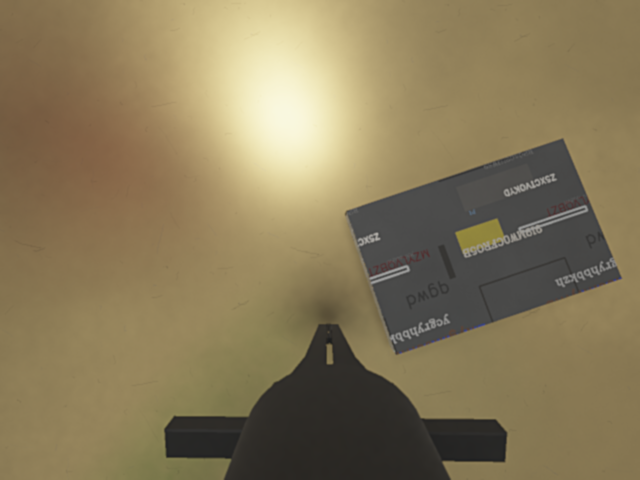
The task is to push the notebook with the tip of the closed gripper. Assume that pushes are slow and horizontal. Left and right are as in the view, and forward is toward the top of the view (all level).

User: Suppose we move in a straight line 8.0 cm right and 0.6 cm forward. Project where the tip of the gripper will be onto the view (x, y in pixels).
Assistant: (448, 318)

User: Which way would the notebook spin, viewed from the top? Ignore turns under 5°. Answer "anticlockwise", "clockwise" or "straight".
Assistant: anticlockwise

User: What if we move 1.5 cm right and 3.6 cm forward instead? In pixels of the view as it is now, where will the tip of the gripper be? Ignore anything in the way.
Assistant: (350, 272)
